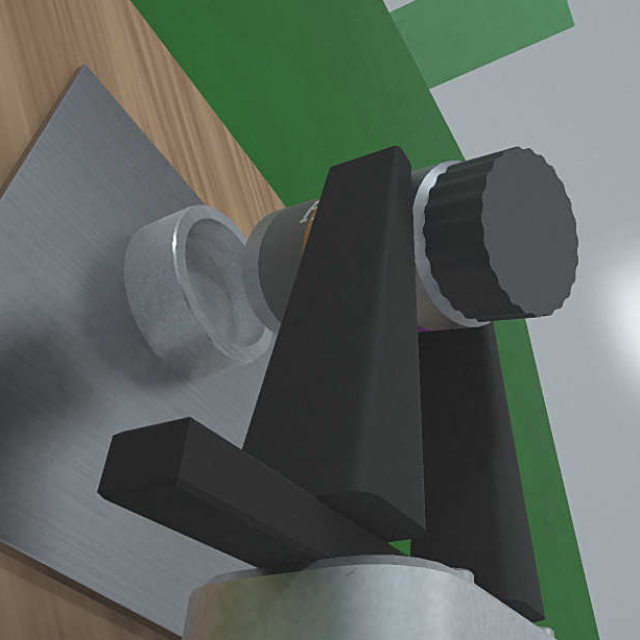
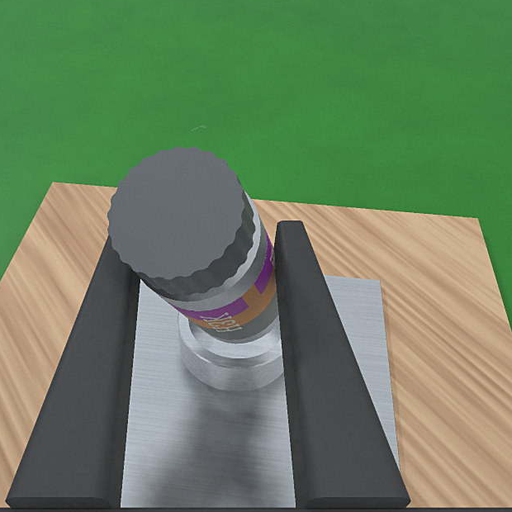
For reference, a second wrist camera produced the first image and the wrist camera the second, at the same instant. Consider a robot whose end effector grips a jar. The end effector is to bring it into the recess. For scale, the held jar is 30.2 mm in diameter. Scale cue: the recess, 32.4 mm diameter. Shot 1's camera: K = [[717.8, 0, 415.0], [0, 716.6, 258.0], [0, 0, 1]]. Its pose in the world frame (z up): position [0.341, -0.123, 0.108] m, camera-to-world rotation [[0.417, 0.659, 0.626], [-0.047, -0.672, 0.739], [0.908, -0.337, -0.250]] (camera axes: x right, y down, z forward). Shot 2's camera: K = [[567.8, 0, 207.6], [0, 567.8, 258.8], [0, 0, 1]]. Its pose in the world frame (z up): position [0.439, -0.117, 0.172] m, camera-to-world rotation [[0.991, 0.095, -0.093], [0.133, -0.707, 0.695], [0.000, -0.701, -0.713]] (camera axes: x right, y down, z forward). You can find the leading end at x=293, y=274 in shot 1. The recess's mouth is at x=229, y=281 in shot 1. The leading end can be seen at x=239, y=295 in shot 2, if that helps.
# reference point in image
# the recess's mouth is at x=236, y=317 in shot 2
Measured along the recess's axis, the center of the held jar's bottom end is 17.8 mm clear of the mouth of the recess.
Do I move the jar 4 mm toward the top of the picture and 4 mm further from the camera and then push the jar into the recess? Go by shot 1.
Not yet. Tilt the jar's rear end 6° toward the top of the picture and 28° further from the camera, pivoting on its leading end. Then make that move, and guide it straight in.
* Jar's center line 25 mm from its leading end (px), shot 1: x=369, y=261
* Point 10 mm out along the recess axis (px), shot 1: x=264, y=267
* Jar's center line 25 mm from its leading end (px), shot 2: x=220, y=270
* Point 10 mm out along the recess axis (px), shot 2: x=238, y=298
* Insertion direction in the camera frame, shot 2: [0.00, 0.70, 0.71]
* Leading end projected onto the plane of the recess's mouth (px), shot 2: x=237, y=331
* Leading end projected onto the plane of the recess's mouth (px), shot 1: x=227, y=300
